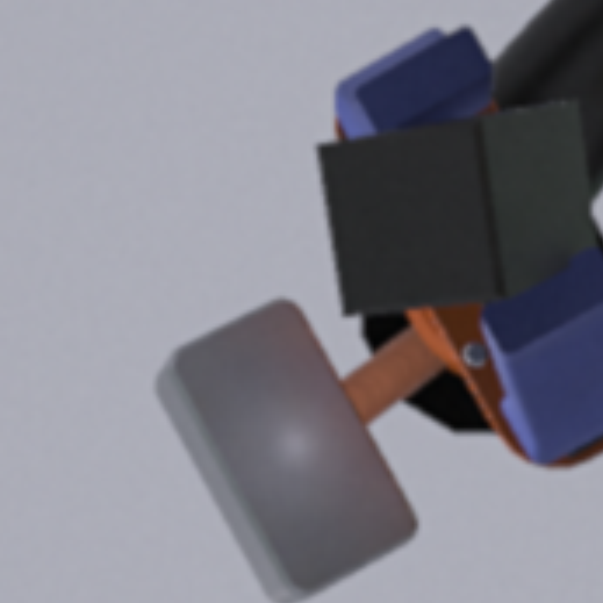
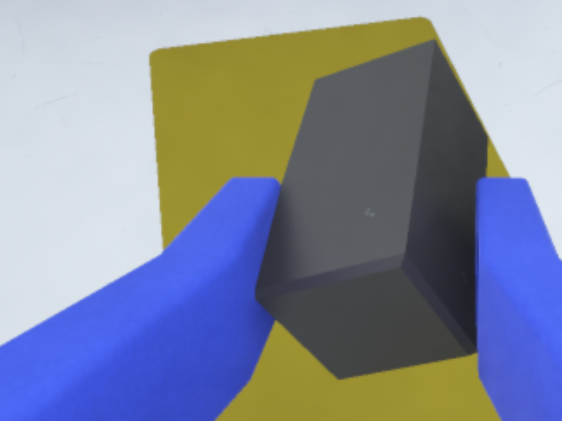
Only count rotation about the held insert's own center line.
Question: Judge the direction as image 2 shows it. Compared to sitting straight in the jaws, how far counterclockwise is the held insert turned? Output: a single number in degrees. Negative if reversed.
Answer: 24
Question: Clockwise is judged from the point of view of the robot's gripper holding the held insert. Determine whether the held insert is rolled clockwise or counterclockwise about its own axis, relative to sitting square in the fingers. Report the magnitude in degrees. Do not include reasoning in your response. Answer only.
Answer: 24° counterclockwise
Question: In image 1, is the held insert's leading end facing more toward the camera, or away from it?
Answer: toward
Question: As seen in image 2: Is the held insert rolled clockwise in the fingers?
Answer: no
